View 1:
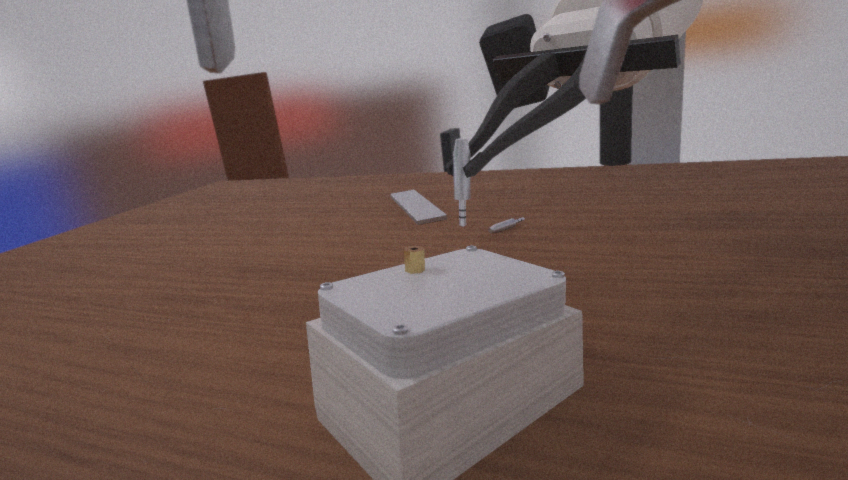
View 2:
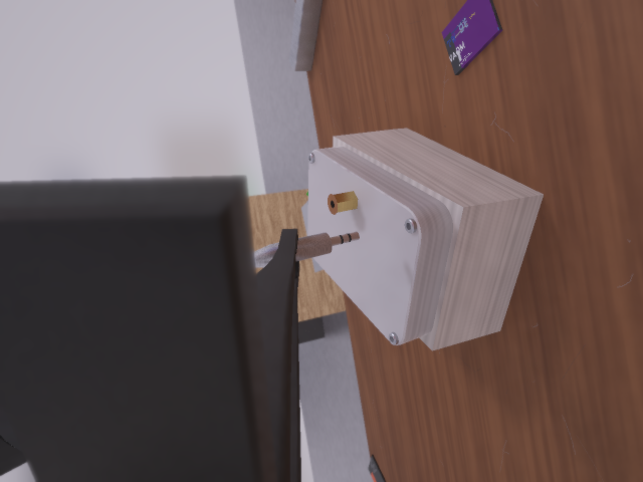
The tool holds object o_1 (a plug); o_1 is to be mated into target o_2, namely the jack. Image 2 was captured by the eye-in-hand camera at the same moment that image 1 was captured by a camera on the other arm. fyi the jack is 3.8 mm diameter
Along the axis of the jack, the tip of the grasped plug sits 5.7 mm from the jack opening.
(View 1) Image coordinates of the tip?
(462, 225)

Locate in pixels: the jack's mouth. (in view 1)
(414, 248)

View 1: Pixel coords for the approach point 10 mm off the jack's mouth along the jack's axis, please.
(413, 228)

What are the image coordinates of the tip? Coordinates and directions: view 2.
(358, 235)

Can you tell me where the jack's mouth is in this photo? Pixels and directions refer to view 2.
(332, 204)

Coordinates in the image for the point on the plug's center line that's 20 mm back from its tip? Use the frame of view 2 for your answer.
(312, 246)

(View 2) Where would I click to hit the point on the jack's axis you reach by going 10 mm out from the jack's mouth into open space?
(313, 208)

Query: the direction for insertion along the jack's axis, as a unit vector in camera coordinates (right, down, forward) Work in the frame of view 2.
[0.88, -0.21, 0.42]

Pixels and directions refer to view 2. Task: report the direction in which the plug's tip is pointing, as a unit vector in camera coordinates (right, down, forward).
[0.88, -0.21, 0.42]

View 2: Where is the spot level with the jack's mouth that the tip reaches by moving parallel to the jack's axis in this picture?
(370, 232)

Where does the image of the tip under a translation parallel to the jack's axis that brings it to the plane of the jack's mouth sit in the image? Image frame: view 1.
(462, 236)

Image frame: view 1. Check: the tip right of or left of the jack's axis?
right

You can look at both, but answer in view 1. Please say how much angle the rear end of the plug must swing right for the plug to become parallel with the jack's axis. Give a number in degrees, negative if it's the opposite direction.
0

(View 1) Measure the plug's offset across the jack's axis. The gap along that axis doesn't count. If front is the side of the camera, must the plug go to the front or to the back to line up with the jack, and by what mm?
To the front, 20.1 mm.

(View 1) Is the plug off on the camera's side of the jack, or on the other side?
the other side

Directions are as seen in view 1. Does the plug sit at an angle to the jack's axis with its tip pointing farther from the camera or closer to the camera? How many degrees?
0°
